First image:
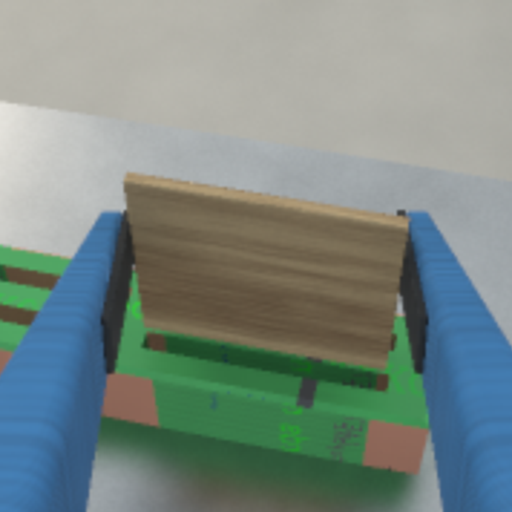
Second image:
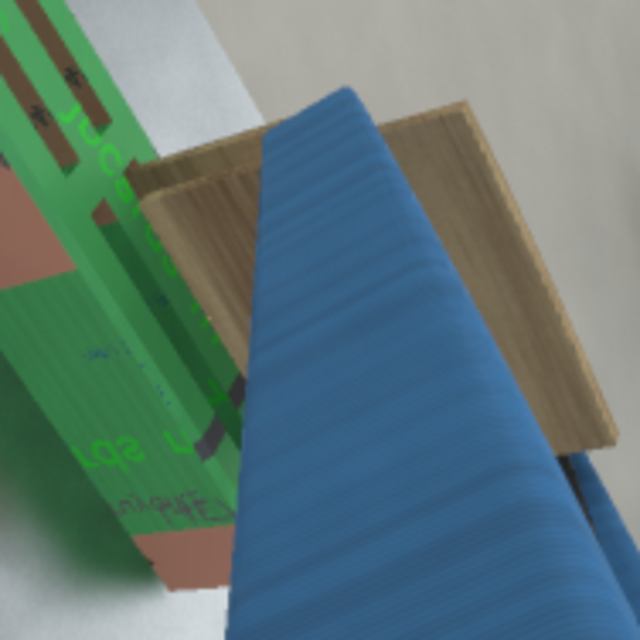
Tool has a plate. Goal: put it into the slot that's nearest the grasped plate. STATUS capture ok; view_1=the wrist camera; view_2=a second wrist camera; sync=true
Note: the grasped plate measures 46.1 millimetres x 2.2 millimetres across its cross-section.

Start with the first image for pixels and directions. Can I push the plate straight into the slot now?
Yes. It's lined up and straight, so slide it straight in.

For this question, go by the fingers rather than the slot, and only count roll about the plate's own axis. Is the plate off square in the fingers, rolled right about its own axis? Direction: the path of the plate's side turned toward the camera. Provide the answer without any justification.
no
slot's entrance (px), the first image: (264, 361)
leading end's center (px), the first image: (264, 344)
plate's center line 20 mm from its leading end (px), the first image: (264, 281)
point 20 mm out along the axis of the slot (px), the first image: (264, 302)
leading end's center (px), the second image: (232, 350)
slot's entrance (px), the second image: (192, 358)
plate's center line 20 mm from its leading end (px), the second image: (372, 321)
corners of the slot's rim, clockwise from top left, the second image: (103, 196), (282, 484), (272, 504), (90, 215)
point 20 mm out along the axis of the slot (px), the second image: (327, 330)
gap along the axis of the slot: 6.2 mm
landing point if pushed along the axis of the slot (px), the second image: (192, 358)
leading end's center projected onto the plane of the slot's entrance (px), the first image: (264, 361)
